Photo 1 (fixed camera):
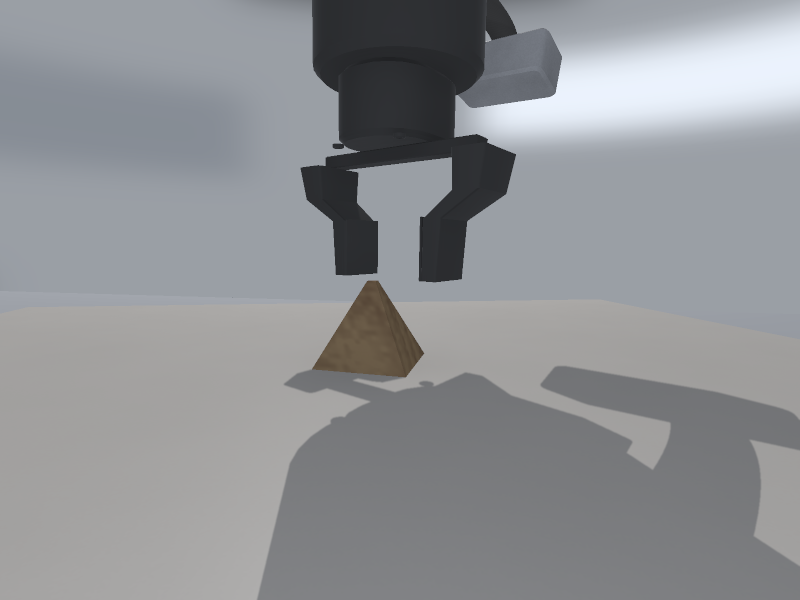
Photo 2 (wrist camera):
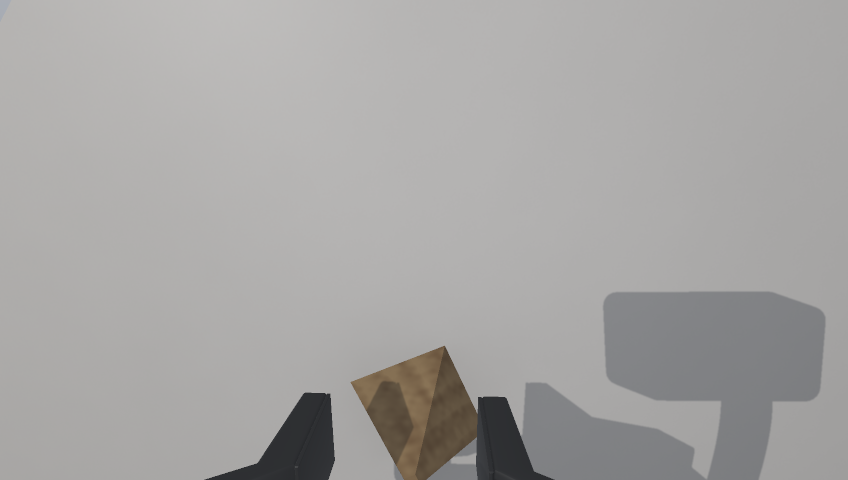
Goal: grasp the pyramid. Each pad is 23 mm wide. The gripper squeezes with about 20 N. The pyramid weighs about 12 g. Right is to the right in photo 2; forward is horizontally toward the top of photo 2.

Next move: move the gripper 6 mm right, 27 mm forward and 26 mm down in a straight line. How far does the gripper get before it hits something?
All the way
